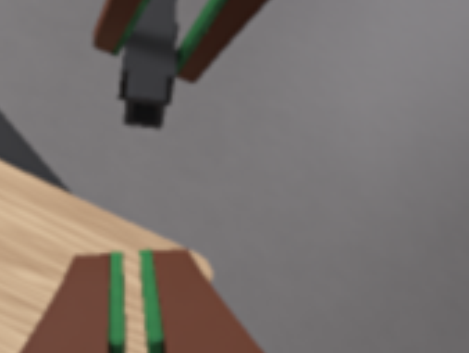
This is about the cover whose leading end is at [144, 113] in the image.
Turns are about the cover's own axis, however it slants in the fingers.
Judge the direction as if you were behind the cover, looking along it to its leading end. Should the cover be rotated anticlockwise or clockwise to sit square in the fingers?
anticlockwise

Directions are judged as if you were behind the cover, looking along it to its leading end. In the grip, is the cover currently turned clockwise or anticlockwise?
clockwise

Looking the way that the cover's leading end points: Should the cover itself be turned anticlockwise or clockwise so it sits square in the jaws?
anticlockwise
